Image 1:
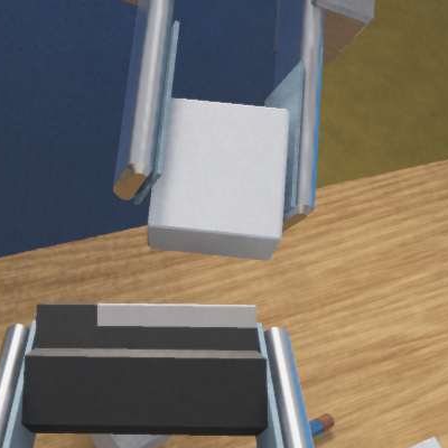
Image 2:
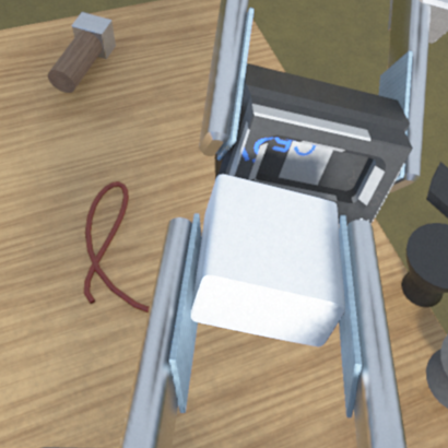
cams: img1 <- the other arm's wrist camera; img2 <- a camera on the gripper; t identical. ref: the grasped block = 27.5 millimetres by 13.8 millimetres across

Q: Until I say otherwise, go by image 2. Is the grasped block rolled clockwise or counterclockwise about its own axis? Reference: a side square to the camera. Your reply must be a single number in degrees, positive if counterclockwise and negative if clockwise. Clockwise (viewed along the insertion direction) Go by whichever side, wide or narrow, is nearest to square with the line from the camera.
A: -16

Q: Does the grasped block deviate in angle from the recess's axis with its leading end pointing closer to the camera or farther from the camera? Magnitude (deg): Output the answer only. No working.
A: Closer, 1°

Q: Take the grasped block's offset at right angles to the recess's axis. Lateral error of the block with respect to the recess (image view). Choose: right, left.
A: Left

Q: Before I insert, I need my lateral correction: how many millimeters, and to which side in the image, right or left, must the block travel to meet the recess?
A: 12.2 mm, right

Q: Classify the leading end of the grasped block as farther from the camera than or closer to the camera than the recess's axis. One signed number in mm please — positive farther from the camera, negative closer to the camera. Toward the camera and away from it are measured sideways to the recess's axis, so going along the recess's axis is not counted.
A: -5.6

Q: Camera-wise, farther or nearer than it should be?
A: Nearer

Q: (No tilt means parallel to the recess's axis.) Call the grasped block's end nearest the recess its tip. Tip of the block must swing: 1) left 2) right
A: 1

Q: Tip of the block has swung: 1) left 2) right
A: 2

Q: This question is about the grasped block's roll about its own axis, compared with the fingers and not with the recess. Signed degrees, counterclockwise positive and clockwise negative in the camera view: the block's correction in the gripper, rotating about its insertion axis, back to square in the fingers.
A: 17°

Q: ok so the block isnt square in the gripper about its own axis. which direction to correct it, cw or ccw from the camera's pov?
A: ccw
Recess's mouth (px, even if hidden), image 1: [147, 315]
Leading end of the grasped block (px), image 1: [211, 244]
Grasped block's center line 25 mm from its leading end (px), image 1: [221, 138]
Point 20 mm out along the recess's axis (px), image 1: [148, 222]
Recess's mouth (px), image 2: [316, 176]
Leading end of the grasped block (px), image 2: [270, 209]
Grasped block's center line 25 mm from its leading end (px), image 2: [267, 295]
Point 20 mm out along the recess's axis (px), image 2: [330, 229]
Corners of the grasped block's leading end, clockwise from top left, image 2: [218, 171], [338, 202], [317, 243], [203, 216]
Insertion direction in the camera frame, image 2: [-0.07, -0.64, 0.76]
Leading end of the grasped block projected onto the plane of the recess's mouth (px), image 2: [264, 169]
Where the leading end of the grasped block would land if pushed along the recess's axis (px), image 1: [211, 316]
